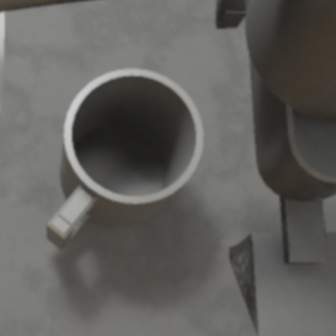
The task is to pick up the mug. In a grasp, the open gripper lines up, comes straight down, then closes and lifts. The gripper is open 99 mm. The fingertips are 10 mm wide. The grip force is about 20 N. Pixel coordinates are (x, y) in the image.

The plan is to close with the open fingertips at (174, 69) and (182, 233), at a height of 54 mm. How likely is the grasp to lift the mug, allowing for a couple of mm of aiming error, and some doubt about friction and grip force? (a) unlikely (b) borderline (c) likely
b
